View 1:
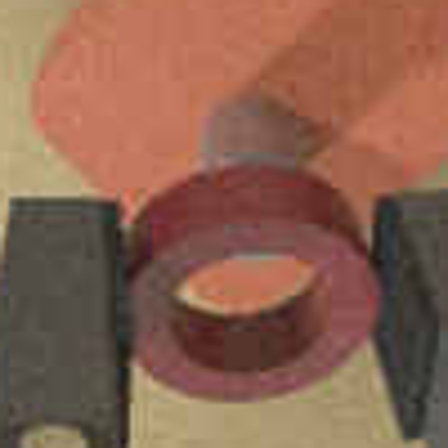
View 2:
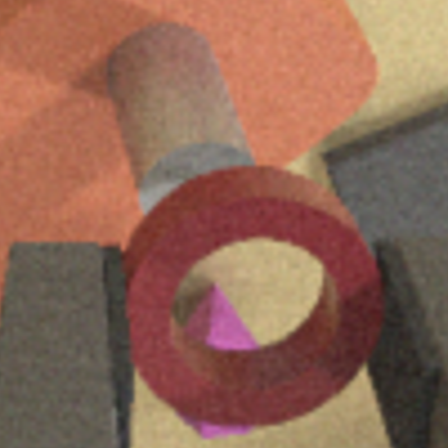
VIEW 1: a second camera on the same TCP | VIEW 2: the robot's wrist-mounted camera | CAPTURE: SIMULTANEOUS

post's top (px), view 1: (254, 208)
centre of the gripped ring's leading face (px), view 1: (241, 256)
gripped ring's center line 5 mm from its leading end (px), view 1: (247, 292)
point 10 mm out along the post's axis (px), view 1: (255, 245)
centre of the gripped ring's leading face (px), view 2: (243, 278)
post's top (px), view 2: (199, 189)
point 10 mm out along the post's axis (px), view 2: (221, 256)
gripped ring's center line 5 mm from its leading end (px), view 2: (250, 301)
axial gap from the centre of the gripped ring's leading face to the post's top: 13.2 mm
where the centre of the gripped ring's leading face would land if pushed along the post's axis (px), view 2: (213, 188)
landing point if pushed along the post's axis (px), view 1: (241, 207)

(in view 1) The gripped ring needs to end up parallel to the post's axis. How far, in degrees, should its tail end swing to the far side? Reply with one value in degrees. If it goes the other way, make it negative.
-20

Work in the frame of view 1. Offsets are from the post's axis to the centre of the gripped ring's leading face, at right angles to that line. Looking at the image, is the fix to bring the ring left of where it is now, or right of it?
The fix is to bring it right.

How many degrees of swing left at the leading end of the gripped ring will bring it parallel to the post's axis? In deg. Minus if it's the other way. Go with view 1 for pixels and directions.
-6

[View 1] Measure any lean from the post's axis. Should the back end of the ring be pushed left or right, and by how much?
Left, 6°

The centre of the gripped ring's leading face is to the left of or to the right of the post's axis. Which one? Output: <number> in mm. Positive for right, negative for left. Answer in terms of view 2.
1.3

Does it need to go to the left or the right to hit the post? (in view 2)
left
